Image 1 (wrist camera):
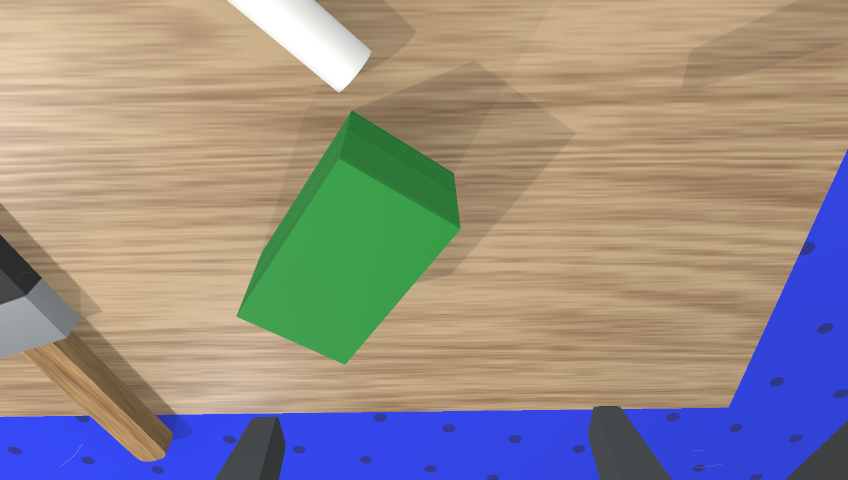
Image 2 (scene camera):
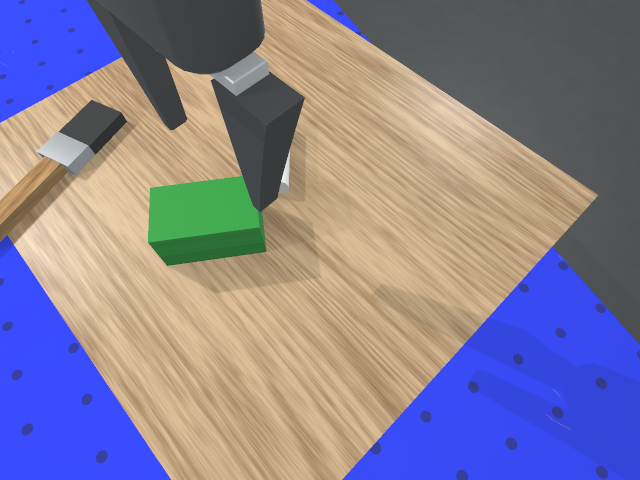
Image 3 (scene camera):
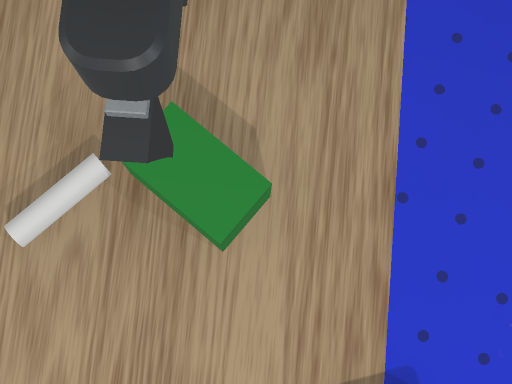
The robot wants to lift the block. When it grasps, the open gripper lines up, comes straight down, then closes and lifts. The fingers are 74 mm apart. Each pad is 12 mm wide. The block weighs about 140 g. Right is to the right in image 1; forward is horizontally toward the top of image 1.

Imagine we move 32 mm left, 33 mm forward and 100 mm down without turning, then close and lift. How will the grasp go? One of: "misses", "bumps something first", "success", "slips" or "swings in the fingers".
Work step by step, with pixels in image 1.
Open fingertips: [235, 131] and [444, 124]
Their height above the table: 14 mm
Way in: clear.
The fingers overlap it by 27 mm from their tips.
They meet a corner or a slope.
That's too steep for friction to hold.
Answer: slips

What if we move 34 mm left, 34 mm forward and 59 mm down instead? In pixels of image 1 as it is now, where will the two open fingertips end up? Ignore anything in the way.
[188, 185] and [440, 176]

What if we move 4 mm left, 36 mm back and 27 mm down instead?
[301, 429] and [536, 422]
